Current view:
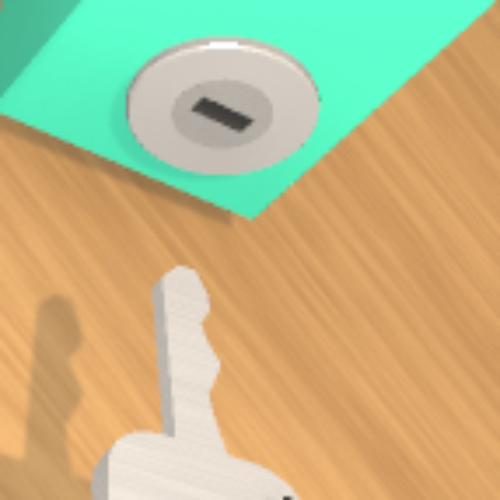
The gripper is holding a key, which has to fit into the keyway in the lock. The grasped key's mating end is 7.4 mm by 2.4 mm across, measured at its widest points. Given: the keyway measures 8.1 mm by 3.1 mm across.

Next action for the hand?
Swing the key's back end 4° to the left and 6° away from the viewer, pivoting on its tip. Turn it 2° clockwise, as seen from its back end. Move the key 5.1 mm to the right and 4.5 mm away from the viewer. Then guide it straight in.
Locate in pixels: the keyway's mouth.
(222, 114)
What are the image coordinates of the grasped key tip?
(182, 274)
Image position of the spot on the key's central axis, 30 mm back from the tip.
(201, 478)
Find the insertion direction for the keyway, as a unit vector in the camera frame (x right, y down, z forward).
[0.00, -0.81, 0.58]
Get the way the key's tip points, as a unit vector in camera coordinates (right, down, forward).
[-0.07, -0.74, 0.66]
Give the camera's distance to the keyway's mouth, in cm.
21.9 cm
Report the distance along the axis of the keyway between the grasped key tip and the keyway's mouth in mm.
29.4 mm
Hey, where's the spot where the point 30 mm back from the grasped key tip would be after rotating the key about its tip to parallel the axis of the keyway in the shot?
(180, 495)
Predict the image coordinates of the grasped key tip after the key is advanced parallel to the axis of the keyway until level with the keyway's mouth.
(183, 91)
